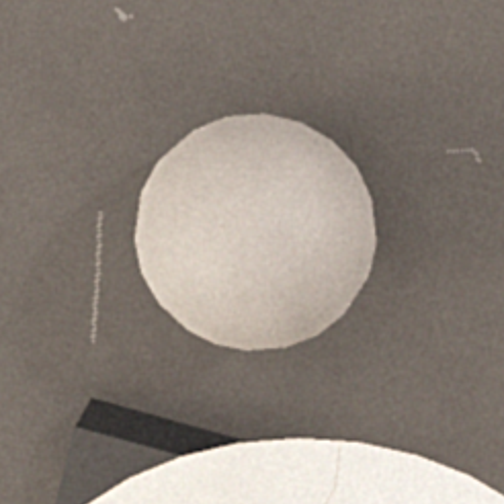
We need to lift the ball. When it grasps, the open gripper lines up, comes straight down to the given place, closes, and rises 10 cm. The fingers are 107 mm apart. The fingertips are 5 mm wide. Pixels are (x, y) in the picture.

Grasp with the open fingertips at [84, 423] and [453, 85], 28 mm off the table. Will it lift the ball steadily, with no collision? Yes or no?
Yes
